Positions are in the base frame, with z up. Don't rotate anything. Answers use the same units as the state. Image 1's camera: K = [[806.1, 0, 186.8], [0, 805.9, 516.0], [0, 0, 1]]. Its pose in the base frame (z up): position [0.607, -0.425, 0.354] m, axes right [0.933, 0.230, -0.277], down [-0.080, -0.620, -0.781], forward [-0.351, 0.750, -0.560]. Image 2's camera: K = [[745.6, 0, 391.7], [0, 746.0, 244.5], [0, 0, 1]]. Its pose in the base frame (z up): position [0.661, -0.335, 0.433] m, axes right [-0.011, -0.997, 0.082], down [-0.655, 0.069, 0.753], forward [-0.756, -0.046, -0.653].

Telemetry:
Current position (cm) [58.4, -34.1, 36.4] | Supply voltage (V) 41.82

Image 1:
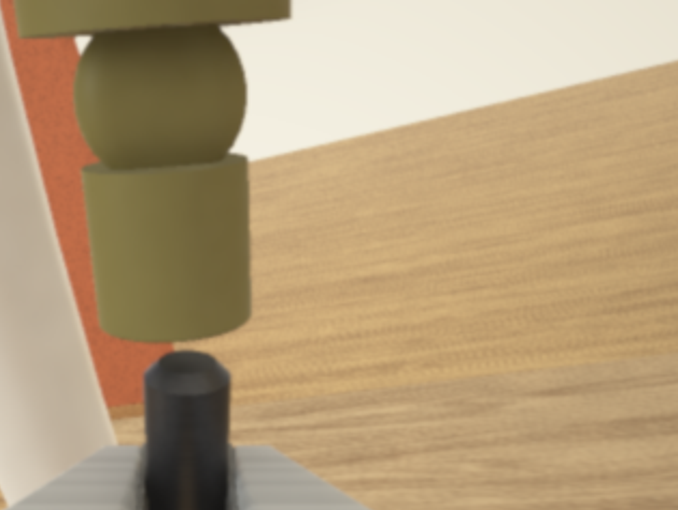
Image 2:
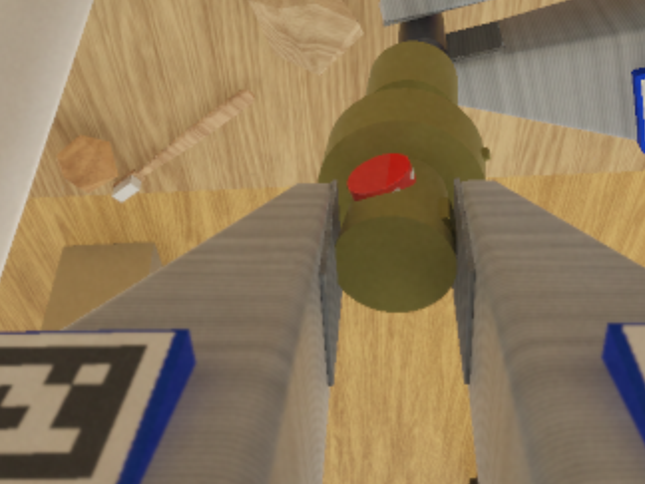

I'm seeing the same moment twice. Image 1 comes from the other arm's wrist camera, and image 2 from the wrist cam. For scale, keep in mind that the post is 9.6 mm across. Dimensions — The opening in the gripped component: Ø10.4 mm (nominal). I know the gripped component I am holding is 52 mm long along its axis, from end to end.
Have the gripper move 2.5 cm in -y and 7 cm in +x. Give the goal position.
[65.4, -36.6, 36.4]
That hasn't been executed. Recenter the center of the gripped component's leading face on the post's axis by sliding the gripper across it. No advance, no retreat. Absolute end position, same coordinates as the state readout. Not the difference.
[58.6, -34.3, 36.4]
